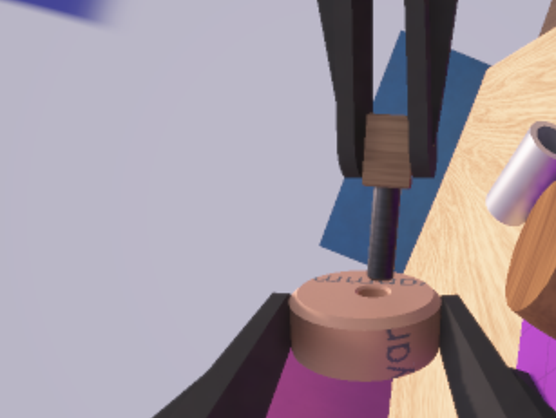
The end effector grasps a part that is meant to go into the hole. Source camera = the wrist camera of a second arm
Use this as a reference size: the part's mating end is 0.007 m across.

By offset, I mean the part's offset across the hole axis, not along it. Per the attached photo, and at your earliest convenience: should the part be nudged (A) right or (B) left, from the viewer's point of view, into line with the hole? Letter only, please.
B
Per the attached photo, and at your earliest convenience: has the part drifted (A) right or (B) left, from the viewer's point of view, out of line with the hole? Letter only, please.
A
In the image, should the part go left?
Yes
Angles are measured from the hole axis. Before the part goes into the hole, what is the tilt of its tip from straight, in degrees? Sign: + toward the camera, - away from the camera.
+8°
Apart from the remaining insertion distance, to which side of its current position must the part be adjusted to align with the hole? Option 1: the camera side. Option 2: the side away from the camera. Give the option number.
2
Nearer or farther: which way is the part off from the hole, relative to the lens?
Nearer
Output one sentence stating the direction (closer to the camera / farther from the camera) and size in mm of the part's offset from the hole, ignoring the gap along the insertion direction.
The part is 5.1 mm closer to the camera.
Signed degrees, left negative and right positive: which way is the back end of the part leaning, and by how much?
+4°
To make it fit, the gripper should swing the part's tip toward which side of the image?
Right
